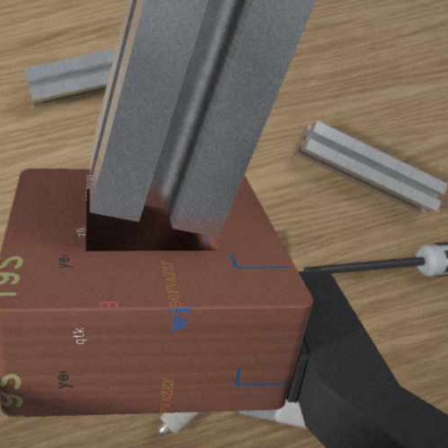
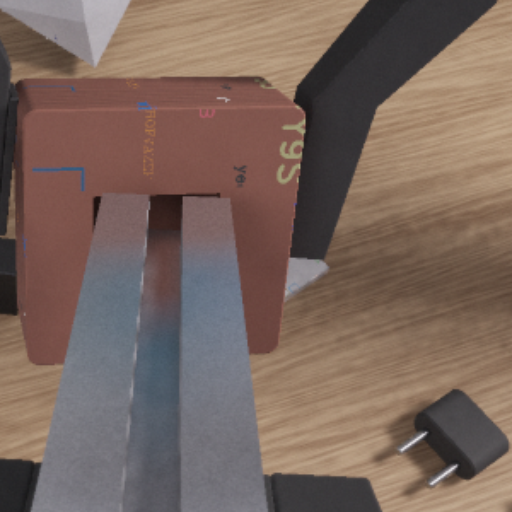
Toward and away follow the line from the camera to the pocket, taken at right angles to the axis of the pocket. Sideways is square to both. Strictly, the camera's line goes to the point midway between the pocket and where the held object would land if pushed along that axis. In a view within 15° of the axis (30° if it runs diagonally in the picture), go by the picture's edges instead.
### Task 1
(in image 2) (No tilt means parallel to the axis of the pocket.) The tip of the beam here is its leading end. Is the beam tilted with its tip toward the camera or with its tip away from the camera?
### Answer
It's tilted 7° with its tip away from the camera.

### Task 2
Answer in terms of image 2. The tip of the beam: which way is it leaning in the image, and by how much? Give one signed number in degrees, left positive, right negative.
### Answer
-11°

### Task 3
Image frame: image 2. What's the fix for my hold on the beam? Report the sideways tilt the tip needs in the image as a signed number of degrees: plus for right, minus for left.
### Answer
-11°

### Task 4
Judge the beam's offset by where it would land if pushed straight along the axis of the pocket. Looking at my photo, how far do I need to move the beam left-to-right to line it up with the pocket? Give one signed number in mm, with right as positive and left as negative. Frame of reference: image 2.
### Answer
-1 mm

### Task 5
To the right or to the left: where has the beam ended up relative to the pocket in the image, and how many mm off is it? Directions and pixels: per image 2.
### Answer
To the right, 1 mm

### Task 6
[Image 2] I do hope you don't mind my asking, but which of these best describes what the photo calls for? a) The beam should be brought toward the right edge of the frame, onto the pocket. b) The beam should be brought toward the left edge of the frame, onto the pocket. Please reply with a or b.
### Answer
b

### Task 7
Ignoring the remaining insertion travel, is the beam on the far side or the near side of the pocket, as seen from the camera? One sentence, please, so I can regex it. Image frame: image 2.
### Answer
It is on the near side.
